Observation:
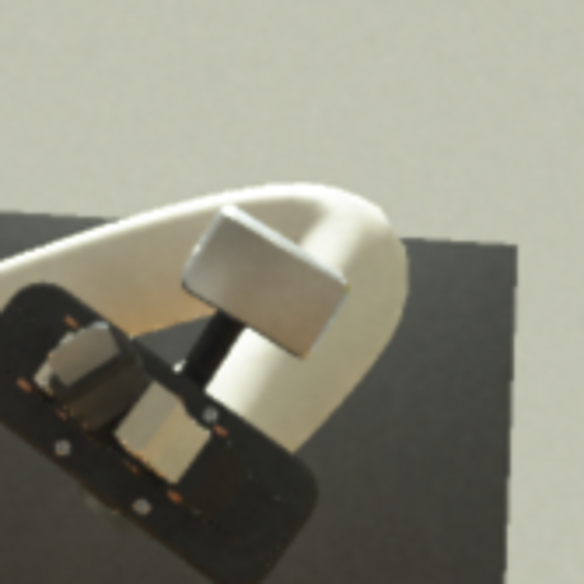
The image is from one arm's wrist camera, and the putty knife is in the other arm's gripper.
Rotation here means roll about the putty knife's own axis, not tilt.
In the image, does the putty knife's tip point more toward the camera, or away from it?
Toward

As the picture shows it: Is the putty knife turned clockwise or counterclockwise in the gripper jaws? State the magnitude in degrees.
Clockwise, 21 degrees
